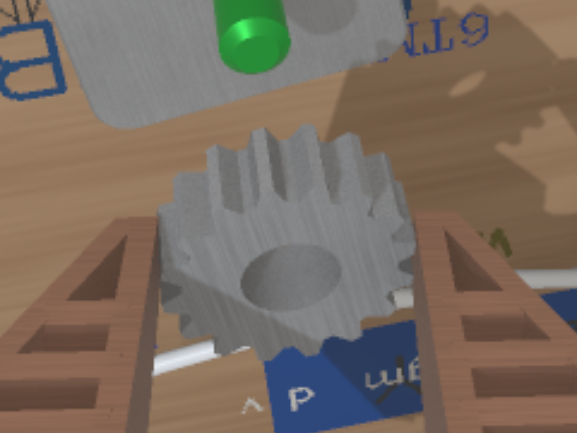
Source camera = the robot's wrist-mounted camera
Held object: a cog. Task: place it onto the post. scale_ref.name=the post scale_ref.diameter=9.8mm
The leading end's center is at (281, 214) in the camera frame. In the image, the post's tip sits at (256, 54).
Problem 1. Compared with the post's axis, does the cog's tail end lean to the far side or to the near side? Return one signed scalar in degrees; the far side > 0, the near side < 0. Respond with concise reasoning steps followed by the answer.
If it were straight, the cog would be seen about 47° from end-on
It's seen about 50° from end-on
Its tail end leans 50 - 47 = 3° to the far side, so its leading end points to the near side
Answer: 3
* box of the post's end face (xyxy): [233, 36, 279, 72]
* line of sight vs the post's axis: 40°
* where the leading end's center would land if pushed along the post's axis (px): (256, 58)
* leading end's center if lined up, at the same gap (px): (281, 209)
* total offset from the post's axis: 0.7 mm
